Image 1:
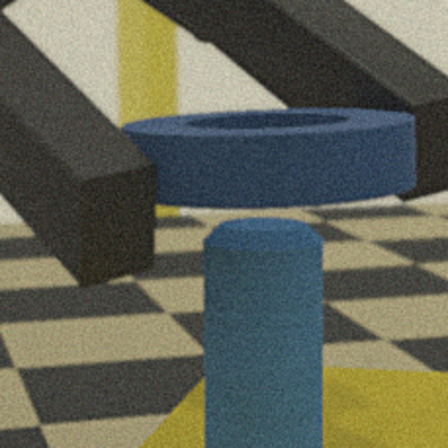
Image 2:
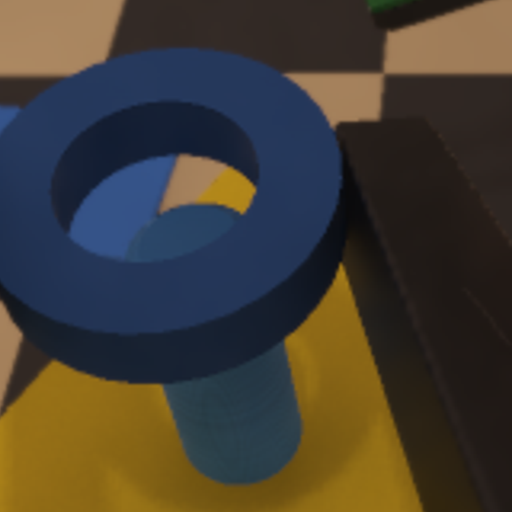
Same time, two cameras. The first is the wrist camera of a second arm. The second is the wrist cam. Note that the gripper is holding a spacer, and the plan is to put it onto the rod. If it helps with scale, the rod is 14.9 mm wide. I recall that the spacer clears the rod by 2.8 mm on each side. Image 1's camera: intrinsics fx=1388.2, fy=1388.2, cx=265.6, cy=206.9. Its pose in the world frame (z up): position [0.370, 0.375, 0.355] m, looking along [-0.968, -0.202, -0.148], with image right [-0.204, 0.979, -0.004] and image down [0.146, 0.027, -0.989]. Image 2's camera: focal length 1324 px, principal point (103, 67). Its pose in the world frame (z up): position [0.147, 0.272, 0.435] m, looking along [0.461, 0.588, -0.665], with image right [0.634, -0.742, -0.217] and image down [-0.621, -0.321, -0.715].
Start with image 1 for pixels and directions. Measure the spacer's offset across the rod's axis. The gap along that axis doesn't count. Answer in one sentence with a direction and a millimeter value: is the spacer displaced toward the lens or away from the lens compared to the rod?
It is displaced 1.9 mm away from the lens.
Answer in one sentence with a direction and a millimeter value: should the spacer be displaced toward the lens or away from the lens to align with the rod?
It should be displaced 1.9 mm toward the lens.
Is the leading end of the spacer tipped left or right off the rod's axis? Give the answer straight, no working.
Right
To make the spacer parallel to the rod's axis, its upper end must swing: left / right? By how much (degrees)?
Right, 2 degrees
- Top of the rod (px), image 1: (262, 223)
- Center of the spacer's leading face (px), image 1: (269, 188)
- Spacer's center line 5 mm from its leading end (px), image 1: (268, 147)
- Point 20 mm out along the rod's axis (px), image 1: (262, 60)
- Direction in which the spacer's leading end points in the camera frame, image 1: [0.03, 0.99, 0.15]
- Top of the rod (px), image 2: (190, 245)
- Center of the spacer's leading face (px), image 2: (166, 231)
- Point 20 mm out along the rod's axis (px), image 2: (153, 111)
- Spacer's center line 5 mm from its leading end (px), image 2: (158, 199)
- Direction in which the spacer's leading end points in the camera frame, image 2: [0.19, 0.71, 0.68]
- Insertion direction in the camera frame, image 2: [0.22, 0.71, 0.66]
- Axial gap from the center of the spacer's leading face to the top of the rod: 4.2 mm
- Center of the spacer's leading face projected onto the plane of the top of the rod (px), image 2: (174, 256)
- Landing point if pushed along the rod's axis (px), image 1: (270, 221)
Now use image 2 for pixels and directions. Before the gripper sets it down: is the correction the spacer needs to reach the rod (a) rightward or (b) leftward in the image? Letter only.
a
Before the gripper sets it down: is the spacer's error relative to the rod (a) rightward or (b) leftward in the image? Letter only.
b
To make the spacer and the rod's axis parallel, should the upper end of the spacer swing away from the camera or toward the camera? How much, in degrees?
Away, 1 degree
